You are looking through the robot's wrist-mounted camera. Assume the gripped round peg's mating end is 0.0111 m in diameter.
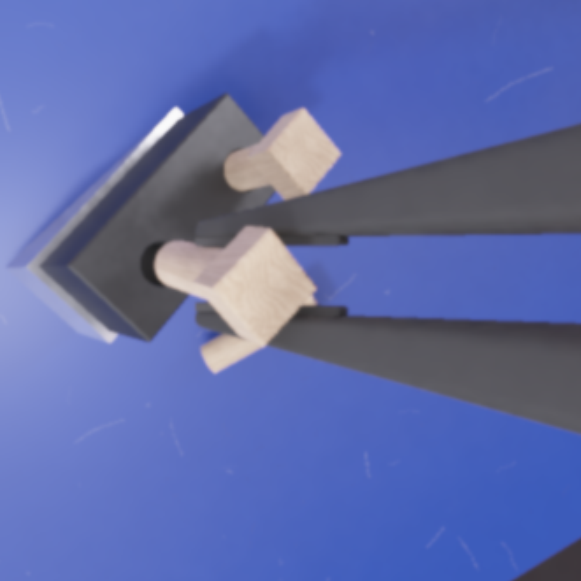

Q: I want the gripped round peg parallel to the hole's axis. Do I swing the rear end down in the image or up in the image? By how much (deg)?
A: up, 6°
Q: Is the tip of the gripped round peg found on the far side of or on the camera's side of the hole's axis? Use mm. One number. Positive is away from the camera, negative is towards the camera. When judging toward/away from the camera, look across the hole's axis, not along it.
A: -3
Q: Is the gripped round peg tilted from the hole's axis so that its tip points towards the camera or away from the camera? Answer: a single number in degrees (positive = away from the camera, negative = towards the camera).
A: 1
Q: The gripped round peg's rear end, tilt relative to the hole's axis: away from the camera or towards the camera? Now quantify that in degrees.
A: towards, 1°
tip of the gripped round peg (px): (177, 264)
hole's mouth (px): (162, 264)
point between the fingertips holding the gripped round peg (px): (201, 274)
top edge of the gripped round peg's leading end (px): (177, 240)
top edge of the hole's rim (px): (161, 242)
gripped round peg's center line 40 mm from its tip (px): (255, 285)
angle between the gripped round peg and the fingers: 37°
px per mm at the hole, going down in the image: 3.8
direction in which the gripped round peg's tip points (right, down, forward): [-0.40, -0.12, 0.91]
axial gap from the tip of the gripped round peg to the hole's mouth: 18 mm
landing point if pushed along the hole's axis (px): (151, 264)
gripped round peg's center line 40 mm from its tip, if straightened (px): (260, 261)
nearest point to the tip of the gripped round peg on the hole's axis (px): (188, 263)
